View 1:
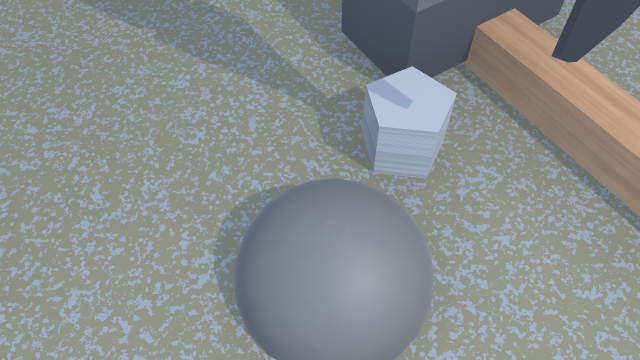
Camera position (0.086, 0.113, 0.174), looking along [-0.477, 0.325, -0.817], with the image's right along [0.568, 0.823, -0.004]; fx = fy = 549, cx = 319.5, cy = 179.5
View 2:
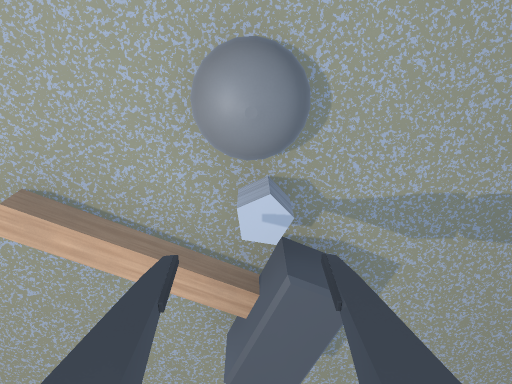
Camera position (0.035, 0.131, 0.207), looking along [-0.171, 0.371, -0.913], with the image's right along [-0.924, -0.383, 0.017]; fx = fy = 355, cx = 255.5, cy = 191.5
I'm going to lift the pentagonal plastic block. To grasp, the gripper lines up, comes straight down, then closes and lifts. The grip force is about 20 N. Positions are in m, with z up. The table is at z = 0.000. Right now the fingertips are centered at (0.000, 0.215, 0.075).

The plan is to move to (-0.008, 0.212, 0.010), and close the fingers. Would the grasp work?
Yes.
